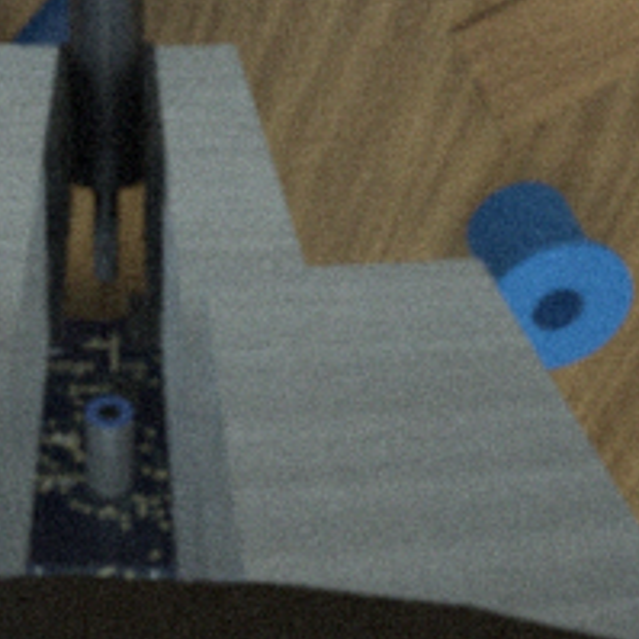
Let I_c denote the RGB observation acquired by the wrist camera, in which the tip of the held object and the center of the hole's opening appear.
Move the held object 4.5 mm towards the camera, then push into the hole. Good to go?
Not yet. That move goes the wrong way. Tilt the held object's back end 15° towards the camera, pivoting on its tip. Move the held object 4.5 mm away from the camera. Then slide it straight in.
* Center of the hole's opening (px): (109, 412)
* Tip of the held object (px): (106, 279)
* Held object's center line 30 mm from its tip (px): (106, 61)
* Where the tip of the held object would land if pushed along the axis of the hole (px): (107, 433)
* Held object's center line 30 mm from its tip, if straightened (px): (104, 83)
